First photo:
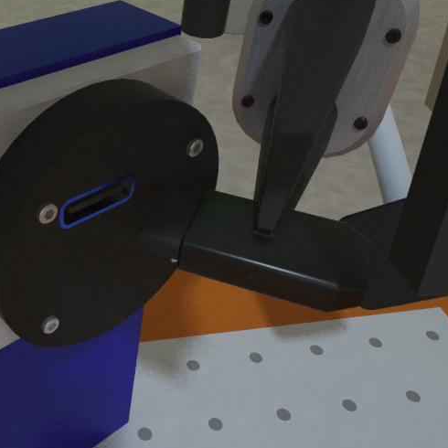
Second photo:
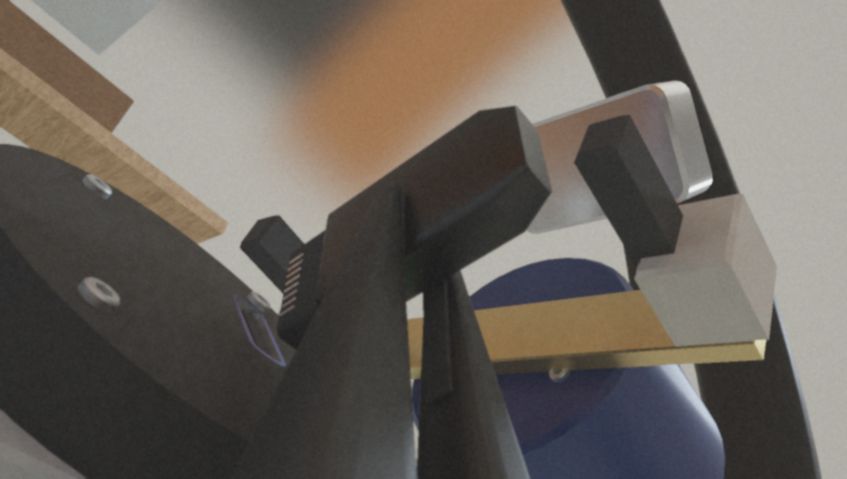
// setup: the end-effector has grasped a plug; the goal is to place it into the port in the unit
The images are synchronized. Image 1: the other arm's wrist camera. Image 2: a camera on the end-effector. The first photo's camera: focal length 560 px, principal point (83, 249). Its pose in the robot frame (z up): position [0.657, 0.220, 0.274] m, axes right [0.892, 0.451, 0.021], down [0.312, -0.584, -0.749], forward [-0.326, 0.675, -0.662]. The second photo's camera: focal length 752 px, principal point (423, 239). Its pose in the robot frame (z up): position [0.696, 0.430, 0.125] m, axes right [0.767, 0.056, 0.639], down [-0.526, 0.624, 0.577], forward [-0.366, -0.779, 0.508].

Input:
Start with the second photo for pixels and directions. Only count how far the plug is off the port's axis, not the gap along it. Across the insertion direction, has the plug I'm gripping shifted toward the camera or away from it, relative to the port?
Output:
It has shifted toward the camera.

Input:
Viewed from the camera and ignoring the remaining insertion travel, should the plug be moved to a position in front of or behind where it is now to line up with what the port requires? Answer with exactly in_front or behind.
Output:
behind

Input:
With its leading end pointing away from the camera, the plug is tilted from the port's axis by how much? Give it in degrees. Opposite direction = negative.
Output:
25.5

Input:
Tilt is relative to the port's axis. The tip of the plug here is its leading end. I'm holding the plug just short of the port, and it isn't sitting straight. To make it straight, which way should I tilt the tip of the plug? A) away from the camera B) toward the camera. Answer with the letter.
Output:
B

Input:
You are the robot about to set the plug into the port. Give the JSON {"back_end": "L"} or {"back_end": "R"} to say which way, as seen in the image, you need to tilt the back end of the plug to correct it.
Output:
{"back_end": "L"}

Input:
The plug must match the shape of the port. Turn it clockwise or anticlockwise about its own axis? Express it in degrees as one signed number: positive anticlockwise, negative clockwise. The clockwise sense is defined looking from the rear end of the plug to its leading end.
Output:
0.3
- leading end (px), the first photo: (151, 216)
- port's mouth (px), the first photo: (98, 200)
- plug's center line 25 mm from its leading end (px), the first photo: (249, 242)
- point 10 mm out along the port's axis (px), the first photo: (124, 220)
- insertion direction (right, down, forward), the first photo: [-0.61, -0.53, 0.58]
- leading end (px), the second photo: (295, 299)
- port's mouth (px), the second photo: (257, 328)
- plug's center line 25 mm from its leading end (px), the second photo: (402, 231)
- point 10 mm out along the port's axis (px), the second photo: (292, 289)
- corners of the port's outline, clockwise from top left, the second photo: (234, 295), (259, 313), (283, 365), (255, 346)
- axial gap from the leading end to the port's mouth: 11 mm
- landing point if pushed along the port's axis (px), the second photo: (256, 343)
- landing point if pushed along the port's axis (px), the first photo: (124, 196)

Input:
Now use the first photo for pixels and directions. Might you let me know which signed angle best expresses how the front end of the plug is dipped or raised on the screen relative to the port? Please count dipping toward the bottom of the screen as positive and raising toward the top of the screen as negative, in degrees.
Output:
+20.8°

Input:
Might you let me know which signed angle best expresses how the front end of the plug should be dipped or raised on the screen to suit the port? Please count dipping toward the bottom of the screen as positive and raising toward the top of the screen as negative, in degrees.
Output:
-20.8°
